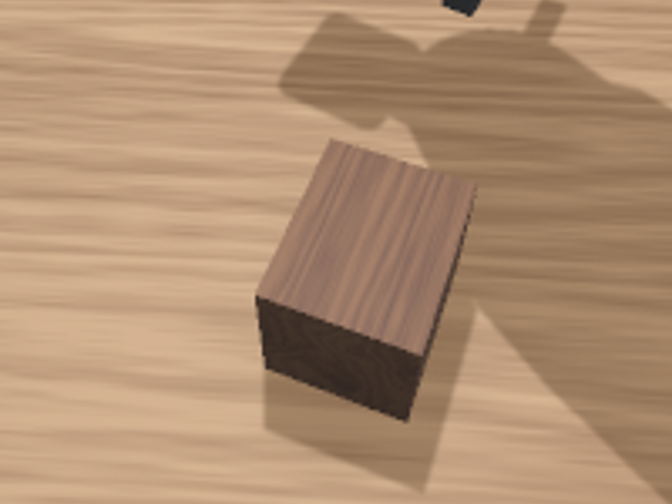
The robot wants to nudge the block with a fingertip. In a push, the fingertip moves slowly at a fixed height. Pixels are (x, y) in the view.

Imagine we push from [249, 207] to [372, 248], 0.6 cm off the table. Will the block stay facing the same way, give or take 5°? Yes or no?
No
